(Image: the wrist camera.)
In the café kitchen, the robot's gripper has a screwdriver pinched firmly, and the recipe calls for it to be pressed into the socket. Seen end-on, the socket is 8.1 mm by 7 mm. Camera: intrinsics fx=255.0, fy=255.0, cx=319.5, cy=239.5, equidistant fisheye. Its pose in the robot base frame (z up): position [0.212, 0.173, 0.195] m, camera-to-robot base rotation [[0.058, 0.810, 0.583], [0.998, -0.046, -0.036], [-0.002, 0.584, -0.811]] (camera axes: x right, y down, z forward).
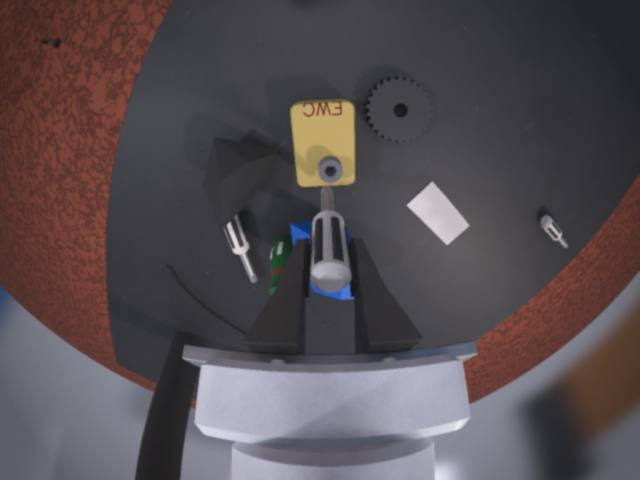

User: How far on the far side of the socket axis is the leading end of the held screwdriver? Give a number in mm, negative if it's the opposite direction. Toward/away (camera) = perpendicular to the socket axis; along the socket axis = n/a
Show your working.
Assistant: Leading end at (326, 190), socket at (330, 171)
Gap along the axis ≈ 1.6 mm
Pushed straight in, it lands at (326, 189)
Its miss has a component of 17.3 px away from the camera
Scale that way ≈ 1.36 px/mm
Offset = 17.3 / 1.36 = 12.7 mm
So: 12.7
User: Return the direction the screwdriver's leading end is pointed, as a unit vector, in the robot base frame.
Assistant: [0.00, 0.00, -1.00]
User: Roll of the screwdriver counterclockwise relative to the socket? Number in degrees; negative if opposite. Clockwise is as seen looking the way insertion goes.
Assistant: -3
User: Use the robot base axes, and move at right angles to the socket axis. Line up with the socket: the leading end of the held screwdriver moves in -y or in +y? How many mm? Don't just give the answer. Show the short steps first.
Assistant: Move right ≈ 3.6 mm, along [-0.02, 1.00, 0.00]
Move away from the camera ≈ -12.7 mm, along [1.00, 0.02, 0.00]
y: 3.6 × 1.0 + -12.7 × 0.02 = 3.3 mm
So: 3.3 mm +y
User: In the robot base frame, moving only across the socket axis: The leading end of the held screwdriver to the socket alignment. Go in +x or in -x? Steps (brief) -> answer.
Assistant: Move right ≈ 3.6 mm, along [-0.02, 1.00, 0.00]
Move away from the camera ≈ -12.7 mm, along [1.00, 0.02, 0.00]
x: 3.6 × -0.02 + -12.7 × 1.0 = -12.8 mm
So: -x
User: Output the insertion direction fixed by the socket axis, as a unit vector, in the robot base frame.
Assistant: [0.00, 0.00, -1.00]
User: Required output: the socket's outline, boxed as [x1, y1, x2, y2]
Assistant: [324, 166, 336, 176]
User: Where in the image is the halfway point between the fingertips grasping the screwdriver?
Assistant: (329, 246)
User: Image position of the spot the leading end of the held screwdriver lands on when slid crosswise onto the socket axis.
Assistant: (330, 172)
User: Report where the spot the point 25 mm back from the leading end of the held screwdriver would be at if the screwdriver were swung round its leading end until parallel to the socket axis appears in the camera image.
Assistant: (327, 207)
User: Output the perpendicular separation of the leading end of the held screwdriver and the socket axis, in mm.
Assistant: 13.2
